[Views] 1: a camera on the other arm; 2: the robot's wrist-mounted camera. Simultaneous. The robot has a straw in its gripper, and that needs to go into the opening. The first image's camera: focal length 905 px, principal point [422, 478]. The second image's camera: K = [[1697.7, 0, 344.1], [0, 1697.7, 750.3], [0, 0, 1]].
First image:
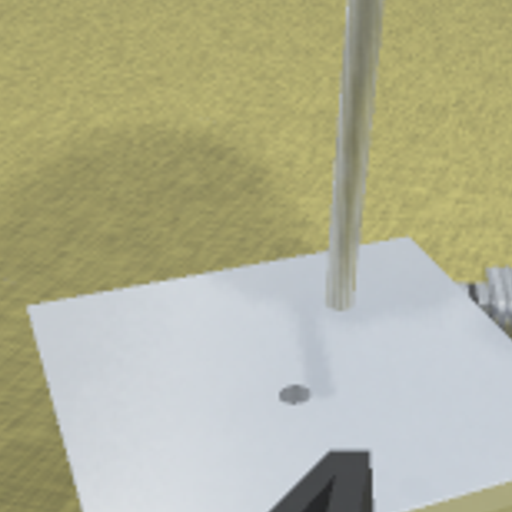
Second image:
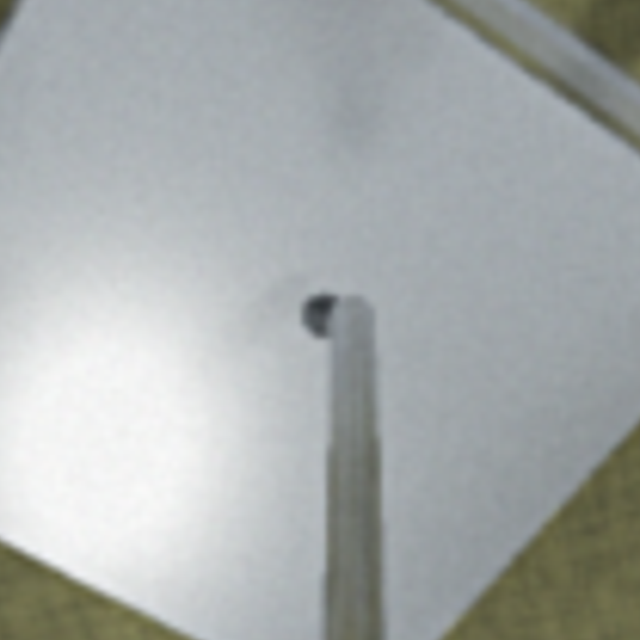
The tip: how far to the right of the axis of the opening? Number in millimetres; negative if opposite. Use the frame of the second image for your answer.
3.7
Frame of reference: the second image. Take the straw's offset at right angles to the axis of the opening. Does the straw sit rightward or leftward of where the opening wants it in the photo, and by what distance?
Rightward, 3.7 mm
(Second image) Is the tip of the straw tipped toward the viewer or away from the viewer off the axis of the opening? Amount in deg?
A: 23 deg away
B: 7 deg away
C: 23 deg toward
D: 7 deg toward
B
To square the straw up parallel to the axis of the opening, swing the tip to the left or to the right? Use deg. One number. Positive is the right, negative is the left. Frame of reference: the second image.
0
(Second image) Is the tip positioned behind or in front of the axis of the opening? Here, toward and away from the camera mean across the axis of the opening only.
in front
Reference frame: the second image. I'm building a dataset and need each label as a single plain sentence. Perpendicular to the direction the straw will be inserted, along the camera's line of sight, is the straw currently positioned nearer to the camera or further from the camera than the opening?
It is positioned nearer to the camera.
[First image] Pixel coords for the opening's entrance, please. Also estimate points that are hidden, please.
[294, 394]
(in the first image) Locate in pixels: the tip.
[338, 302]
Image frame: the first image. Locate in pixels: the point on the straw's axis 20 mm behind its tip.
[347, 204]
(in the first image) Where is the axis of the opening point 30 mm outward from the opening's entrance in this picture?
[285, 269]
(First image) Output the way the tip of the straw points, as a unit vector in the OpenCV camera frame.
[-0.14, 0.70, 0.70]
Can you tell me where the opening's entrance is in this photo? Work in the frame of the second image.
[325, 316]
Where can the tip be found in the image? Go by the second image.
[353, 317]
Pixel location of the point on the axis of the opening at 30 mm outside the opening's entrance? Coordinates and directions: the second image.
[321, 427]
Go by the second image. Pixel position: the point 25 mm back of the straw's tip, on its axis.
[353, 397]
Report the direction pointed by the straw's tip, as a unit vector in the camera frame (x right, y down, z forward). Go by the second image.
[0.00, -0.57, 0.82]
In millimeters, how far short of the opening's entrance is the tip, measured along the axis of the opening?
29.6 mm
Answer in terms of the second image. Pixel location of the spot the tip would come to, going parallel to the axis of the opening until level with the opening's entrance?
[353, 212]
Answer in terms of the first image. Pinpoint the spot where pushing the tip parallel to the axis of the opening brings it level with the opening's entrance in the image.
[343, 427]
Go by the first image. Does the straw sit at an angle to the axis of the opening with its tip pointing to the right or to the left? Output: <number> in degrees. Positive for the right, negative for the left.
-6
